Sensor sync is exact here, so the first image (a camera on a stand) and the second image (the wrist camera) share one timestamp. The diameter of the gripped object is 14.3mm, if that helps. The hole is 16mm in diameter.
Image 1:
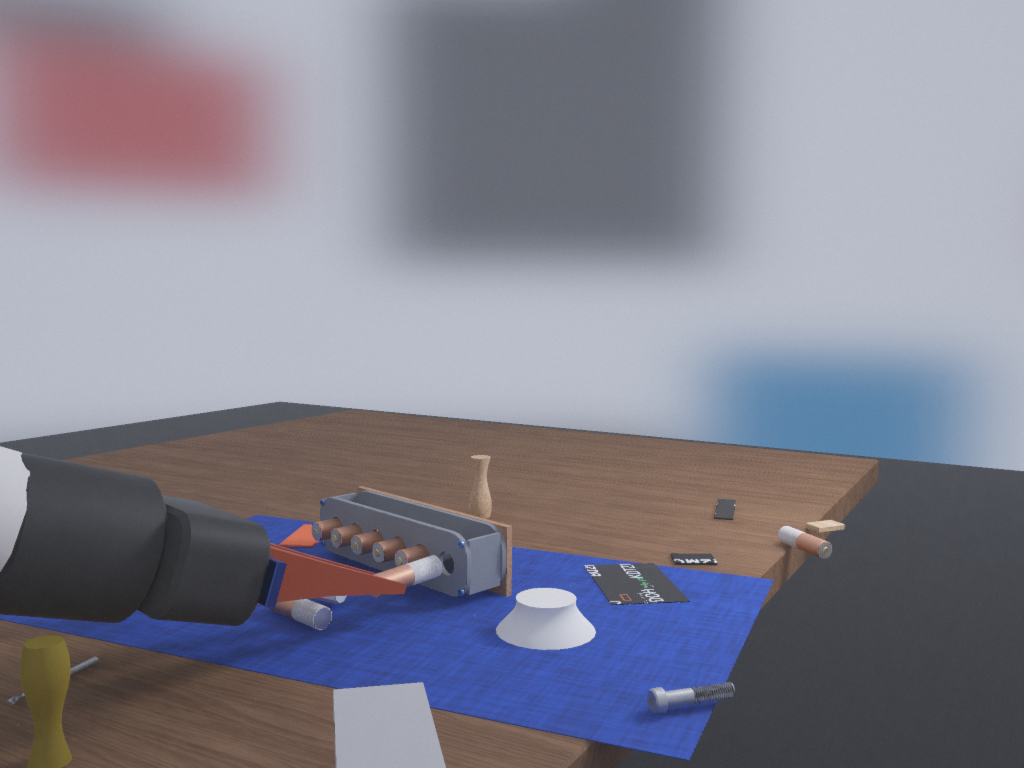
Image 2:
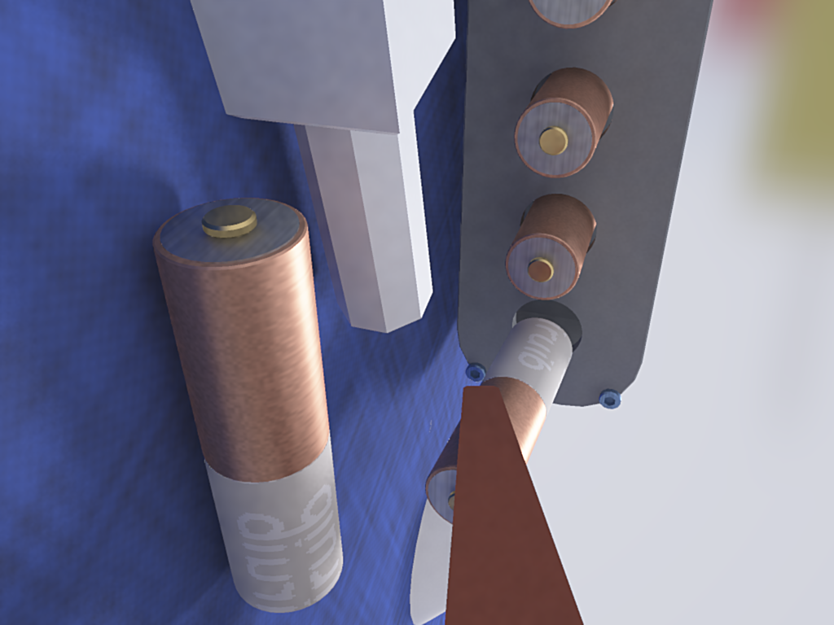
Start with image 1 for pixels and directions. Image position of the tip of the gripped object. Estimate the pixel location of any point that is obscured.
(435, 565)
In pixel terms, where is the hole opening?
(446, 563)
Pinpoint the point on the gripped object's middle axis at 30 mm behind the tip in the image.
(399, 578)
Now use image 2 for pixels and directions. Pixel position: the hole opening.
(546, 329)
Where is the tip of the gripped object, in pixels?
(540, 345)
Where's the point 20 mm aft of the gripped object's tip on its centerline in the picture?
(514, 397)
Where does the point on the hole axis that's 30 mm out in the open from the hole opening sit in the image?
(518, 409)
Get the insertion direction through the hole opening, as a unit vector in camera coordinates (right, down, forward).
[0.33, -0.50, 0.80]
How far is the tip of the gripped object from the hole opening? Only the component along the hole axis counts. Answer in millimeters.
8.1 mm
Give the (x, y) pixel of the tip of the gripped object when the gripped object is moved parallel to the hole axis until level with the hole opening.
(547, 326)
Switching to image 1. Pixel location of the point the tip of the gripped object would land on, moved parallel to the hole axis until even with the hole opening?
(445, 563)
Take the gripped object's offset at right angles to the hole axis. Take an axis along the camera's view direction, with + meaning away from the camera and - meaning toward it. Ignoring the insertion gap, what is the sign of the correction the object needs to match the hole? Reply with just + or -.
-
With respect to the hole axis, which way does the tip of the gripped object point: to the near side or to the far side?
Near side
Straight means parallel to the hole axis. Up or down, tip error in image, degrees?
Up 3°
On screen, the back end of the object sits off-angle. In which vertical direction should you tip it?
Up
